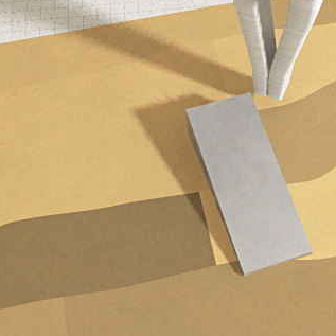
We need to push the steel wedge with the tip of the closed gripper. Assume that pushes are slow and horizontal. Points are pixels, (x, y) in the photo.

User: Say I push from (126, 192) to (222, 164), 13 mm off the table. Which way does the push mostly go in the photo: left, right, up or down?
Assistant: right

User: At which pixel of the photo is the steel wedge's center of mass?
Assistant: (239, 165)

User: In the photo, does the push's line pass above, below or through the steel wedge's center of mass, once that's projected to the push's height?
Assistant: Through it

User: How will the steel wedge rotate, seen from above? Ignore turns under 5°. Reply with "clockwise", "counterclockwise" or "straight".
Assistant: straight
